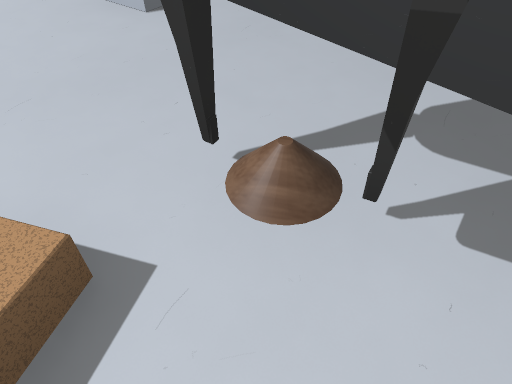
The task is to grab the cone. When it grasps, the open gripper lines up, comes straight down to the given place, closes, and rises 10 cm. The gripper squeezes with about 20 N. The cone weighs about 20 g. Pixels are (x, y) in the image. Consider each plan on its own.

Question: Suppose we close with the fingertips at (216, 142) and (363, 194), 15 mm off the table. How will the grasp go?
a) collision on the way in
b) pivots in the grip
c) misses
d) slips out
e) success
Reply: d

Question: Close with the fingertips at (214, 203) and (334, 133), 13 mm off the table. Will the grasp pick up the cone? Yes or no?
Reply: No
